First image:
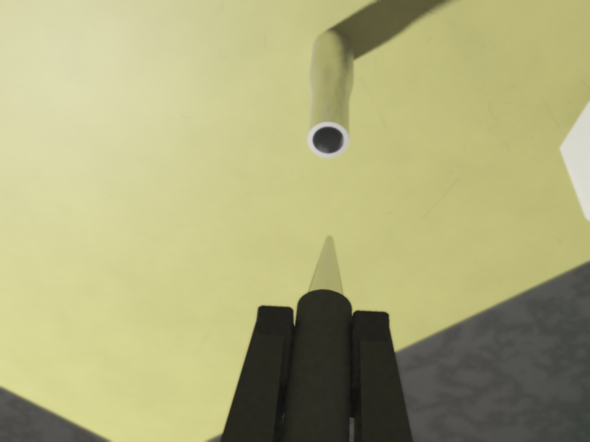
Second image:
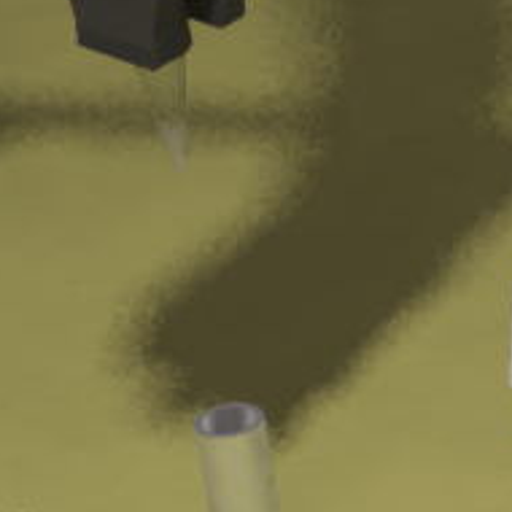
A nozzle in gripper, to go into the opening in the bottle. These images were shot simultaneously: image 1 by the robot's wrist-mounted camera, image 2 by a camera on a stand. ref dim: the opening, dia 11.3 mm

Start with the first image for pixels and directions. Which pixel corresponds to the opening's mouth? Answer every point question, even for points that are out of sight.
(328, 140)

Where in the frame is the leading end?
(329, 238)

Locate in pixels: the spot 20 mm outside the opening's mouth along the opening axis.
(326, 172)

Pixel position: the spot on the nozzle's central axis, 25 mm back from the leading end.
(324, 306)

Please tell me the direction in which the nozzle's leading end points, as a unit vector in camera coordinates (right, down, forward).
[0.09, -0.65, 0.76]

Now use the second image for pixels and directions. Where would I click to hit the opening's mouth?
(228, 420)

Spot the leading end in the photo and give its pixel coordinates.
(182, 173)

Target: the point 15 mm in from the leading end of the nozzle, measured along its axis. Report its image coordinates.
(167, 100)

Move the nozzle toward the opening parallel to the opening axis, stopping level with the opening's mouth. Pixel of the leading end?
(226, 415)

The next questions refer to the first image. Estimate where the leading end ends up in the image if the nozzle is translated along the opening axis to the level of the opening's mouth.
(333, 136)

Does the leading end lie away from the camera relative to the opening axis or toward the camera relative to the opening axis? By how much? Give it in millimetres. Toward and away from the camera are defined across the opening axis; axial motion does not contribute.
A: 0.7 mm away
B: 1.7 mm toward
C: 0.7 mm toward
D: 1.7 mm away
B

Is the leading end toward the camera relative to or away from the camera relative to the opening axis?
Toward

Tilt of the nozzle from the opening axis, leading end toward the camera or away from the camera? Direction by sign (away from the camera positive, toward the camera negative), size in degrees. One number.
0

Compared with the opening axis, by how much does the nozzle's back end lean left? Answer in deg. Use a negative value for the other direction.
1

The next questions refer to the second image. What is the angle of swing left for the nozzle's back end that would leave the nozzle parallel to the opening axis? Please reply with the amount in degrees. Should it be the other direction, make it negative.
-1
